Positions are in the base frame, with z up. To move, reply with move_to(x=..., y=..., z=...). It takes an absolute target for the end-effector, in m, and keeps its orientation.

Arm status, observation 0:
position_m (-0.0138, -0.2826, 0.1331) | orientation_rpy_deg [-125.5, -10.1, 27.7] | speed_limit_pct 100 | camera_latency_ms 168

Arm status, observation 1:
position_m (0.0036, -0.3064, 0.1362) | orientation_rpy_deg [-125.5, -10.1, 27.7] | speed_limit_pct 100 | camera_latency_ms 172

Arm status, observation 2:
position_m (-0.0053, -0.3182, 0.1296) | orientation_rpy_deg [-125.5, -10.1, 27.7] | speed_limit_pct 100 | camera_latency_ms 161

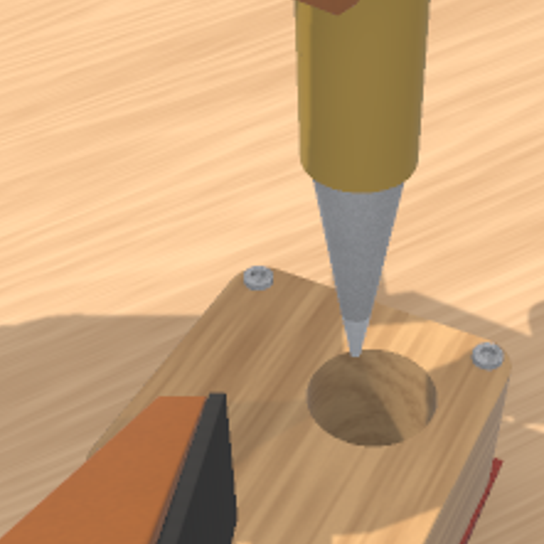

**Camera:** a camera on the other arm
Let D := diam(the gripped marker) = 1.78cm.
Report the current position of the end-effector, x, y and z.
(-0.0053, -0.3182, 0.1296)
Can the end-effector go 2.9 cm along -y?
move_to(x=-0.0053, y=-0.3472, z=0.1296)
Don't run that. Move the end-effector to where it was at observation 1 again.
move_to(x=0.0036, y=-0.3064, z=0.1362)
